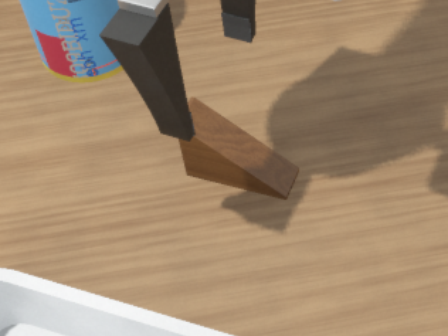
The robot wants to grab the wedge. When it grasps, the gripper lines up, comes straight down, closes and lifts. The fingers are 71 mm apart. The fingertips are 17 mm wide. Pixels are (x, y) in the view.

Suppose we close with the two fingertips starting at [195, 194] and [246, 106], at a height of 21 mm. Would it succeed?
Yes.
